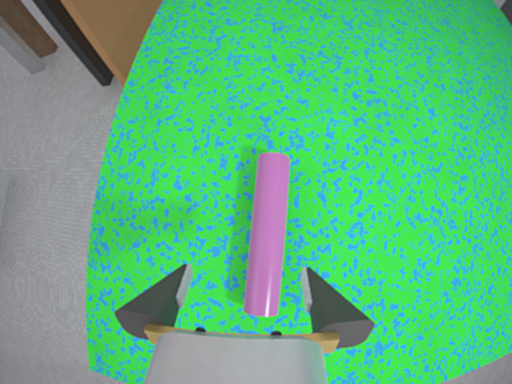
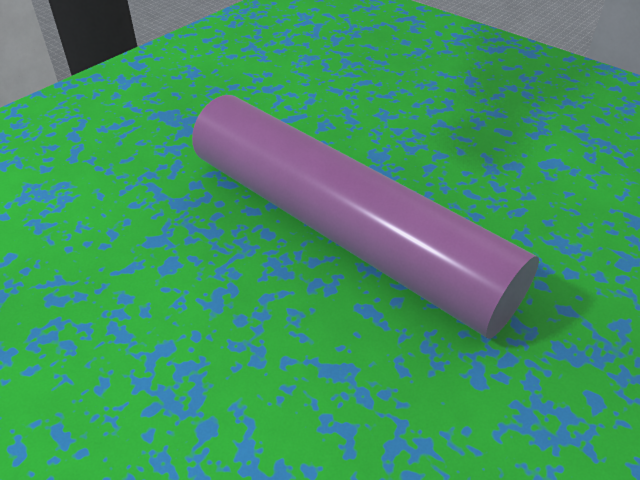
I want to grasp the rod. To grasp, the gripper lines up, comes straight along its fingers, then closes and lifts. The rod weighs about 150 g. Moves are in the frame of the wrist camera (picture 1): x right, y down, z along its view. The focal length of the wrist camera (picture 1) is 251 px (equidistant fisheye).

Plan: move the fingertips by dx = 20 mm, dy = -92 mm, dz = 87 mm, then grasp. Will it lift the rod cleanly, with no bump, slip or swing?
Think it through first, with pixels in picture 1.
Open fingertips: [233, 149] and [306, 150]
Their height above the table: 55 mm
Way in: clear.
Between the pads: nothing. They close 25 mm to the side of it.
Answer: No.
